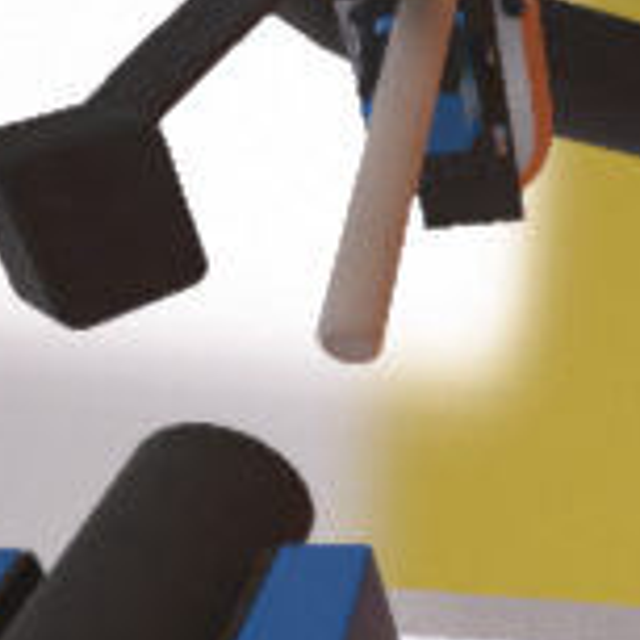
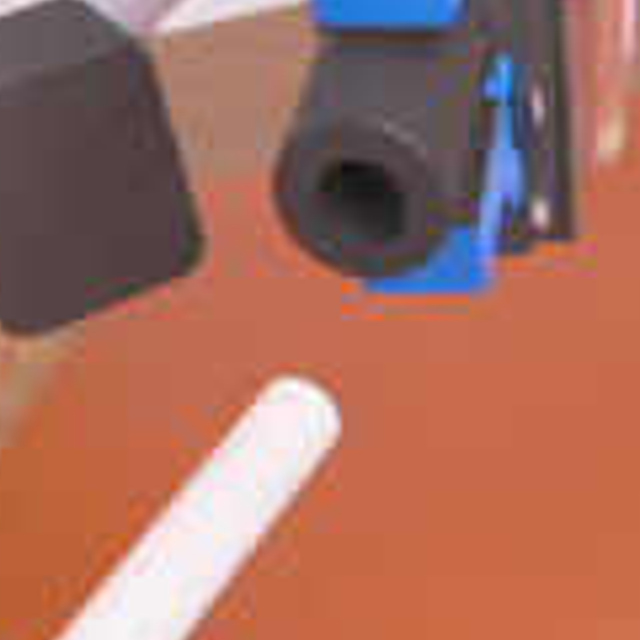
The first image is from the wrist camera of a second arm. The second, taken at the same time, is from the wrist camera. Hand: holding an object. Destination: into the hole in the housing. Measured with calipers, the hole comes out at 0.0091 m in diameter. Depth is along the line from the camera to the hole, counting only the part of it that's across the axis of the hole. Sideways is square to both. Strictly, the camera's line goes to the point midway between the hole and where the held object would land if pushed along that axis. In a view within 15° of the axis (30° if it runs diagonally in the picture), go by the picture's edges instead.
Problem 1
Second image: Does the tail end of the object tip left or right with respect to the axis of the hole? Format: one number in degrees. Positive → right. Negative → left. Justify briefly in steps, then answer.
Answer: Tip at (306, 407)
20 mm back along its center line: (193, 550)
If it were straight, that would be at (264, 560)
The difference has a component of 71.8 px left
At about 12.75 px/mm, that's 71.8 / 12.75 = 5.6 mm
Its tail end leans asin(5.6 / 20) = 16° that way, so its tip points right
So: -16

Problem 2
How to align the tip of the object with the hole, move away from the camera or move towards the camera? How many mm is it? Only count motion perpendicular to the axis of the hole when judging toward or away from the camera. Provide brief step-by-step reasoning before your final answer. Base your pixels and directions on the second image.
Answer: The second image: tip at (306, 407), hole at (360, 204)
The first image: tip at (347, 348), hole at (224, 495)
Let g be the gap along the axis, d the offset away from the second image's camera, and s the offset to the right in the second image
s ≈ 0.2 mm
In the second image it looks 18.2 mm out along the axis: 0.54 g + 0.84 d = 18.2
In the first image it looks 3.4 mm across the axis (right is positive): 0.49 d + 0.87 s = 3.4
Solving: g = 23.5 mm, d = 6.6 mm
So: Towards, 6.6 mm
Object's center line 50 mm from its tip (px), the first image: (413, 65)
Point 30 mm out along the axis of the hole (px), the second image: (307, 396)
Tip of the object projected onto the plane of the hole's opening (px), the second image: (347, 259)
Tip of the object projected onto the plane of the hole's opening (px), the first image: (280, 474)

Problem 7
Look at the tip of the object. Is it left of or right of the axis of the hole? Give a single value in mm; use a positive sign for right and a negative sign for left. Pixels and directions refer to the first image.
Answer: 3.5

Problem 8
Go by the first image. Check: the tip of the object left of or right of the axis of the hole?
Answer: Right
